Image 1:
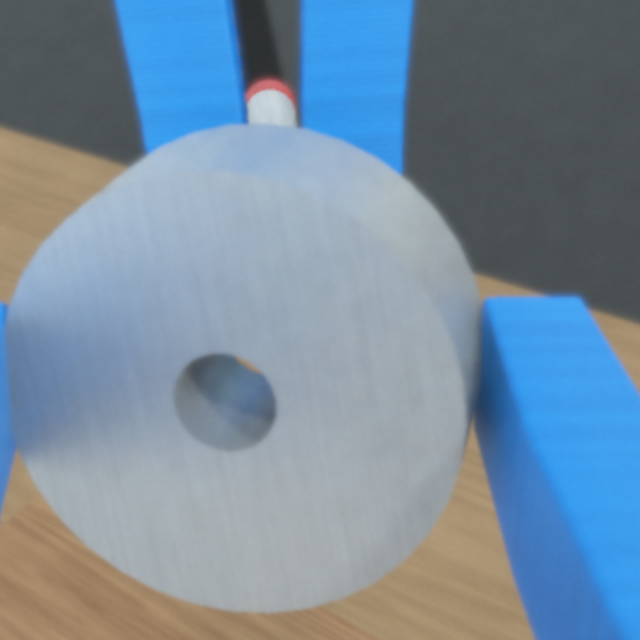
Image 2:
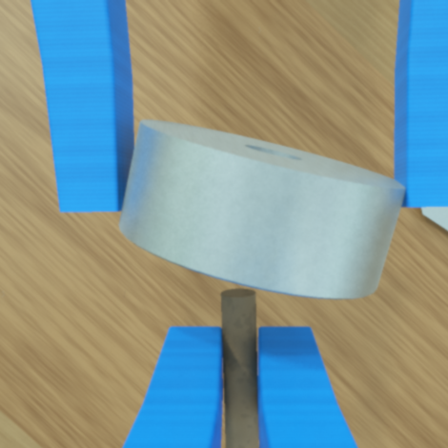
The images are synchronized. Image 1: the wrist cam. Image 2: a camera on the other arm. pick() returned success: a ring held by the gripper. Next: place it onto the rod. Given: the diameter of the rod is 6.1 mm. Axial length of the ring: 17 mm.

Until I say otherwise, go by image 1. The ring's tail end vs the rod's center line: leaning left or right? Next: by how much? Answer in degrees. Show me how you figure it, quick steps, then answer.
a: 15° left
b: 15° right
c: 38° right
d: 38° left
Leading end at x=270, y=331
10 mm back along its center line: x=244, y=371
If it were straight, that would be at x=272, y=371
The difference has a component of 27.3 px left
At about 10.57 px/mm, that's 27.3 / 10.57 = 2.6 mm
Its tail end leans asin(2.6 / 10) = 15° that way, so its leading end points right
Final answer: a
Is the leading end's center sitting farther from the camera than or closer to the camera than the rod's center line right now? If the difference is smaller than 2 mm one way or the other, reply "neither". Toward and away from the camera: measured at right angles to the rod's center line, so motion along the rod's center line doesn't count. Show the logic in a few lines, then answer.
Image 1: leading end at x=270, y=331, rod at x=288, y=341
Image 2: leading end at x=248, y=253, rod at x=238, y=292
Let g be the gap along the axis, d the offset away from image 1's camera, and s the offset to the right in image 1
s ≈ -1.9 mm
In image 1 it looks -1.1 mm out along the axis: 0.38 g + 0.92 d + 0.02 s = -1.1
In image 2 it looks 6.5 mm out along the axis: 0.97 g + 0.26 d = 6.5
Solving: g = 7.9 mm, d = -4.4 mm
Final answer: Closer
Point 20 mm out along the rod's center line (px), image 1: x=295, y=422
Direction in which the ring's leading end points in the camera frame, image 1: [0.24, -0.32, 0.92]
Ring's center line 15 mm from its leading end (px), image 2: x=270, y=165
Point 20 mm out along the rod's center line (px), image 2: x=235, y=177
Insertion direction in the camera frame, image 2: [0.02, 0.97, 0.24]
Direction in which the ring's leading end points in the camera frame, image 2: [-0.23, 0.94, 0.24]
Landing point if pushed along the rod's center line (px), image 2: x=249, y=299
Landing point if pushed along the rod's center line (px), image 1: x=268, y=304
